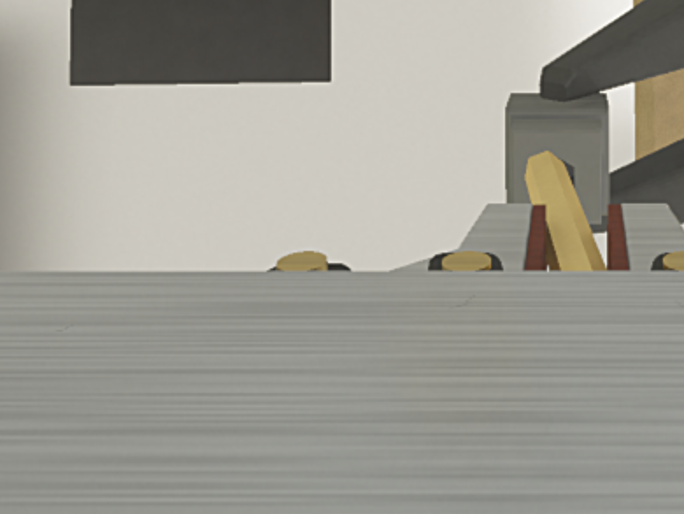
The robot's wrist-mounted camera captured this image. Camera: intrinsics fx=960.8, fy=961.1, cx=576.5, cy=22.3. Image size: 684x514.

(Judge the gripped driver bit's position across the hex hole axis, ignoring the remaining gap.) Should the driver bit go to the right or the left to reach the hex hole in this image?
The right
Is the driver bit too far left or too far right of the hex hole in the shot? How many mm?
Left, 2 mm
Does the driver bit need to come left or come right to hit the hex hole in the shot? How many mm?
Right, 2 mm
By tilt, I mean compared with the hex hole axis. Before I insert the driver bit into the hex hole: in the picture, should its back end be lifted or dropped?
Lifted
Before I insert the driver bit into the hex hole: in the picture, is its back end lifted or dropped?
Dropped
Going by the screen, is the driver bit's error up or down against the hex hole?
The error is up on the screen.
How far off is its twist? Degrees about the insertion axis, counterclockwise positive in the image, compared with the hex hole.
-10
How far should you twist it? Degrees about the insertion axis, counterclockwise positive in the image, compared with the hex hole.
+10
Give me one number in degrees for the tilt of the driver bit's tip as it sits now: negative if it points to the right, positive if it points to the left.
+7°
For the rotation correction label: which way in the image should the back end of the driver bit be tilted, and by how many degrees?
Left, 7°
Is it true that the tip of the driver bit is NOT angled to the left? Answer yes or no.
no
